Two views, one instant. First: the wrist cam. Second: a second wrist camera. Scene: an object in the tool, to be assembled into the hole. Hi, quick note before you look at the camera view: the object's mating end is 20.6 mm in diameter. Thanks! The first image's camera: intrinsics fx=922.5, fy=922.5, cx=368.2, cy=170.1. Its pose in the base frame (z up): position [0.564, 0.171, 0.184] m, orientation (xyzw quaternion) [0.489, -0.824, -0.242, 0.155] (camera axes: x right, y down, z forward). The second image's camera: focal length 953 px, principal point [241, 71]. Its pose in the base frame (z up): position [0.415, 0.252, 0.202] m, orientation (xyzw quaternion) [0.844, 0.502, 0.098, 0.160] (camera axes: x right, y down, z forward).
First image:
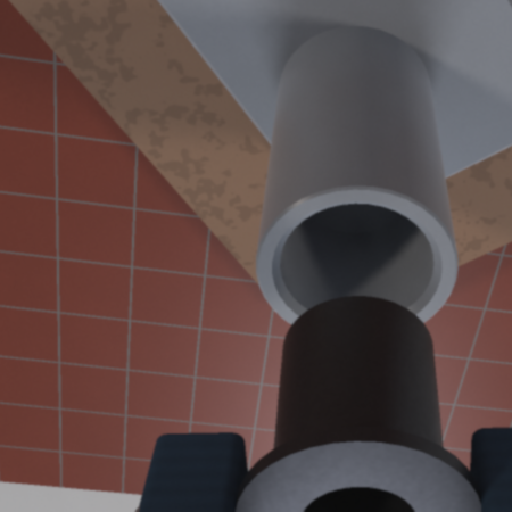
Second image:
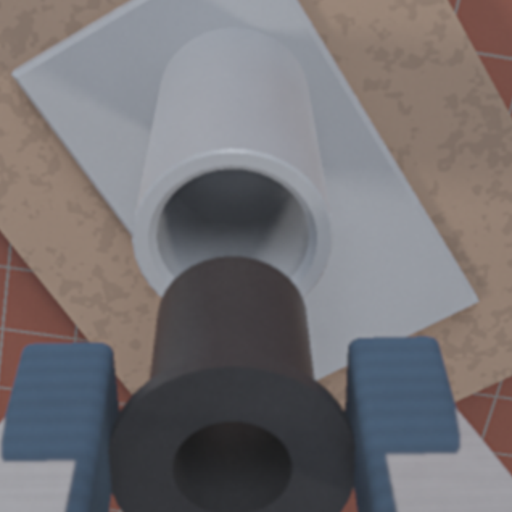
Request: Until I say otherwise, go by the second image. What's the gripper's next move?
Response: It's lined up and straight, so guide it straight in.
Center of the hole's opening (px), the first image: [357, 270]
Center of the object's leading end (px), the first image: [358, 353]
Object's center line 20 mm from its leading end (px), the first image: [358, 474]
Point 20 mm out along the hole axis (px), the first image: [358, 365]
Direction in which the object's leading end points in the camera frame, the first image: [-0.01, -0.55, 0.83]
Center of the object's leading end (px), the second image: [232, 320]
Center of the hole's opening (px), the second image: [232, 240]
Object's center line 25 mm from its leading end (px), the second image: [232, 456]
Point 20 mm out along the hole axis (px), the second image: [232, 320]
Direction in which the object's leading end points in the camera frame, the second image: [-0.01, -0.37, 0.93]
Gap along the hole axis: 19 mm
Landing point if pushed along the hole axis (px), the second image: [232, 246]
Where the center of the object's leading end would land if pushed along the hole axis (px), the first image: [357, 265]
